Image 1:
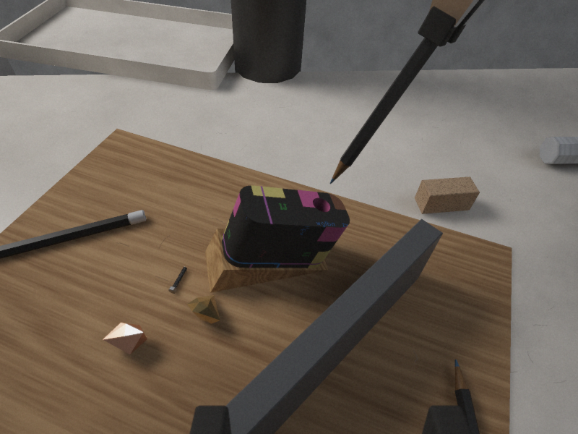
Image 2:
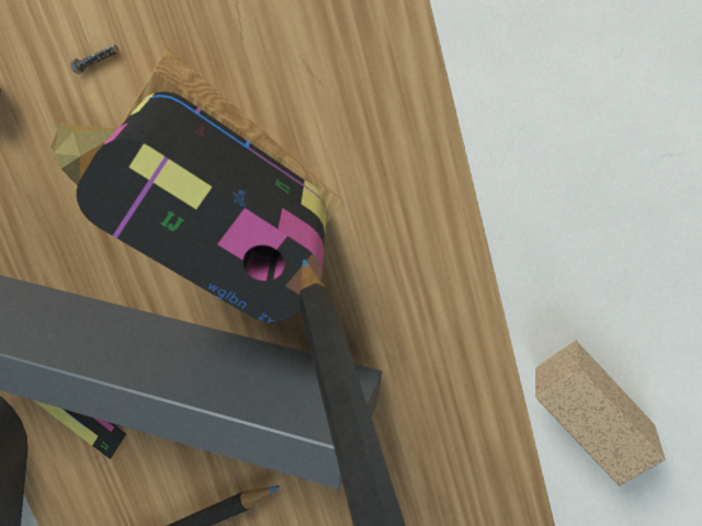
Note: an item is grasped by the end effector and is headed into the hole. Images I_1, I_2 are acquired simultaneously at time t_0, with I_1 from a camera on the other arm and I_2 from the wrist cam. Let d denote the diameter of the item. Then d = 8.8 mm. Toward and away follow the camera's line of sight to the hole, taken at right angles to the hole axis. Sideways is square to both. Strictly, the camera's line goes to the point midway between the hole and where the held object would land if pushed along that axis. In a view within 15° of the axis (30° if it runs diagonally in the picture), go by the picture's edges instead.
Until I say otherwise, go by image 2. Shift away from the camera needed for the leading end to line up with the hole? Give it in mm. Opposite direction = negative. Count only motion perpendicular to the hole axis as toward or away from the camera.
7.9
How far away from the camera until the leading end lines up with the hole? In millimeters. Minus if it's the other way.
7.9
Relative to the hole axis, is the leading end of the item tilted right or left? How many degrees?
Left, 12°
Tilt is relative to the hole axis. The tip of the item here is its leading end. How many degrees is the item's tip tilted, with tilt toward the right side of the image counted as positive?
-12°
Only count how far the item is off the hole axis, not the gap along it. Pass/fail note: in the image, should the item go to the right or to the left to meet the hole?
To the left
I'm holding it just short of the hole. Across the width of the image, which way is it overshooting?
To the right.
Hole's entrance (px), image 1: (321, 204)
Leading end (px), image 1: (330, 183)
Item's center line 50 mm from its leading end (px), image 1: (375, 119)
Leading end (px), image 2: (304, 260)
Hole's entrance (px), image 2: (263, 262)
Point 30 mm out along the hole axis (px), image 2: (250, 323)
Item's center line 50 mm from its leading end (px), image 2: (338, 380)
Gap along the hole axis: 8.2 mm
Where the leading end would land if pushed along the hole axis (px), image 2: (306, 246)
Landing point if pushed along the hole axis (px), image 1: (325, 192)
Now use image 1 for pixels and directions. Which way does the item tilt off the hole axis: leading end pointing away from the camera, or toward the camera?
Toward
